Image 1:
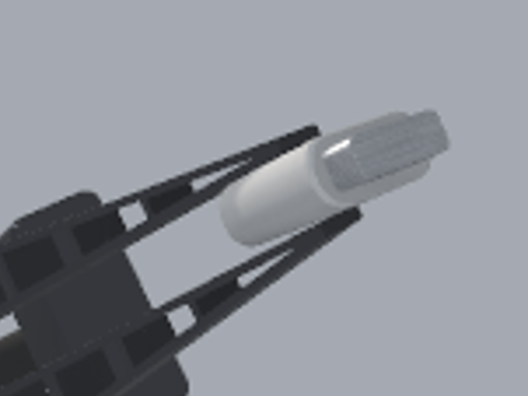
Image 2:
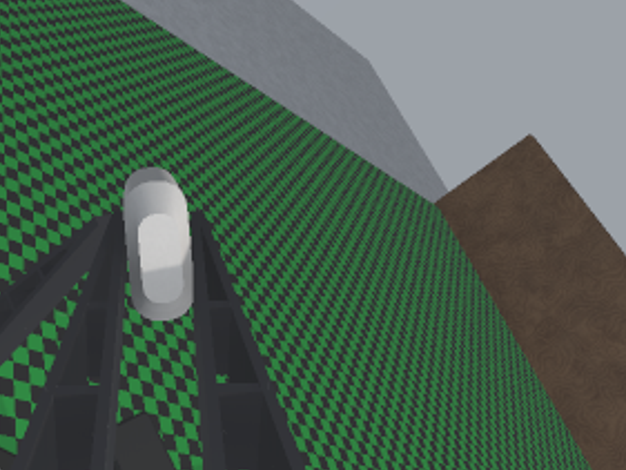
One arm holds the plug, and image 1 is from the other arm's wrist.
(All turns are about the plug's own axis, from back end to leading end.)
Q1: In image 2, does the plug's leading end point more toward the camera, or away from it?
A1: Away
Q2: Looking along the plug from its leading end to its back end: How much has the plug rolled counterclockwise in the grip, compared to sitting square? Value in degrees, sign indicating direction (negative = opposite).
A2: -5.2
